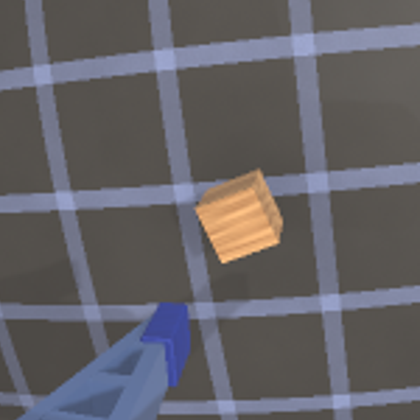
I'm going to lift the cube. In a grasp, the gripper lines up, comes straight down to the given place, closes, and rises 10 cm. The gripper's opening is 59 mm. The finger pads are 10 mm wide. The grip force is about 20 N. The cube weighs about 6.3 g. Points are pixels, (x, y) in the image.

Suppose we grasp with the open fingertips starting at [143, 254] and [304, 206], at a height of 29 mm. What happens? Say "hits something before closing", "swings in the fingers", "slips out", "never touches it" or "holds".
never touches it
